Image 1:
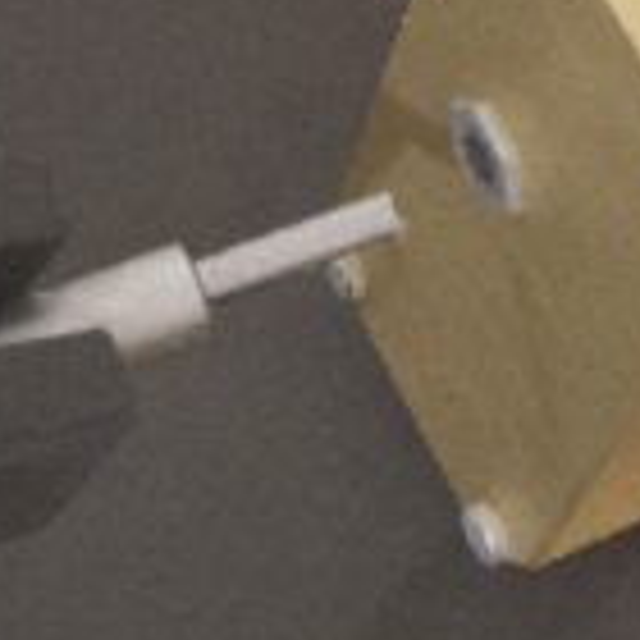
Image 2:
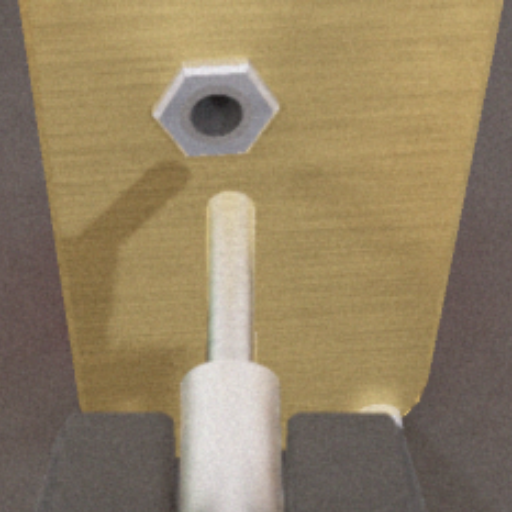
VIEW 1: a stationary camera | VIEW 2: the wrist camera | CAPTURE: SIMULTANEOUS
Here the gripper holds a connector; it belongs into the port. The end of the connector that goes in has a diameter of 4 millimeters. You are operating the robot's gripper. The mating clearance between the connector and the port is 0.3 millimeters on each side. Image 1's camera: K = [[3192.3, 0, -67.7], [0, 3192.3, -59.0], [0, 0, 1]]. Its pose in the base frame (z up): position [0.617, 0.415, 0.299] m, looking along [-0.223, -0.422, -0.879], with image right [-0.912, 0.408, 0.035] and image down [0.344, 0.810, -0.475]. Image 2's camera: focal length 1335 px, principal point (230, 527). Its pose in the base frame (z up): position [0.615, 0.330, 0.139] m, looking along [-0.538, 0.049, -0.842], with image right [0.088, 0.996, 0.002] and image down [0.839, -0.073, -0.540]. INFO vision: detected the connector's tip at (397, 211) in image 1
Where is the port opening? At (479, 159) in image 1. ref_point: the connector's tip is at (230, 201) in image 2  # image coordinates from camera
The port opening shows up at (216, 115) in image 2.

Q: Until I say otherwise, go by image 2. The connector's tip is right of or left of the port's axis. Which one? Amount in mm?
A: 0.3 mm right
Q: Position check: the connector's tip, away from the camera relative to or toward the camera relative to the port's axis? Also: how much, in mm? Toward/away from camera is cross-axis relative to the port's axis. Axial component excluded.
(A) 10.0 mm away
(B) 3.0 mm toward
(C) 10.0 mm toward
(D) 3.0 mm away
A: D
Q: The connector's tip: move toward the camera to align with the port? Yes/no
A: yes
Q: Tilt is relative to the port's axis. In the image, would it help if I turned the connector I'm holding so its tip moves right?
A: No
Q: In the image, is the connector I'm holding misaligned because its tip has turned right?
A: Yes
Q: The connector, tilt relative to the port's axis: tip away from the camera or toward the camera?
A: toward
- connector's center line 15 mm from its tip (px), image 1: (227, 274)
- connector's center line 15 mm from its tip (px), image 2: (230, 353)
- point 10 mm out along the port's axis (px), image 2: (226, 197)
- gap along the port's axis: 7.4 mm
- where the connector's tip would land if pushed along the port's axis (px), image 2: (223, 141)
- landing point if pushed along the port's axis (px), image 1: (476, 179)
